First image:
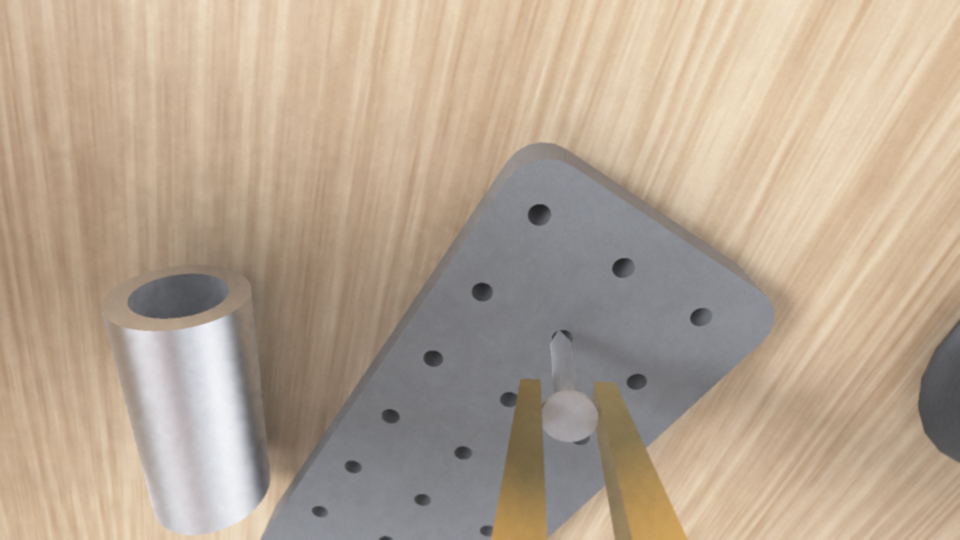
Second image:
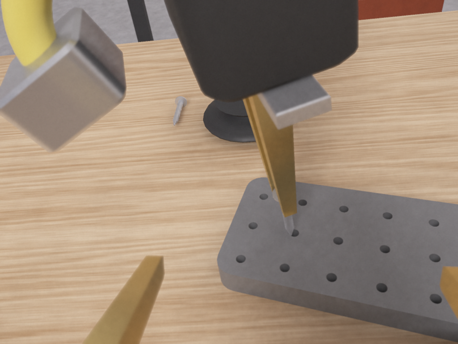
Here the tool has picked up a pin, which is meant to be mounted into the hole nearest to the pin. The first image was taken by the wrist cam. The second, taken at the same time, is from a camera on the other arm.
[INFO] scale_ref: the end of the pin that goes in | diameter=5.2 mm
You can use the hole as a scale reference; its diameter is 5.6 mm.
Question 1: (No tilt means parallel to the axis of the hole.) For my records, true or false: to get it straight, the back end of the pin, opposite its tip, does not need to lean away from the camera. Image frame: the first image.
False
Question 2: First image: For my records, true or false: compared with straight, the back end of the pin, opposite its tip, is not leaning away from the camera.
True
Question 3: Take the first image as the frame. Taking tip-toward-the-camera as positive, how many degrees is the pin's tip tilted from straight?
-7 degrees
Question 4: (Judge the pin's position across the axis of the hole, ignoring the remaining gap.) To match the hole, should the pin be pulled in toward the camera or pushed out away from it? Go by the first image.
Pushed out
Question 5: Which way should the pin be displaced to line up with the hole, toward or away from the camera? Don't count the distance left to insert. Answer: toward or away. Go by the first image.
away
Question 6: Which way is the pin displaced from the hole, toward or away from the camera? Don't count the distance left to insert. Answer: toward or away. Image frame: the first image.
toward
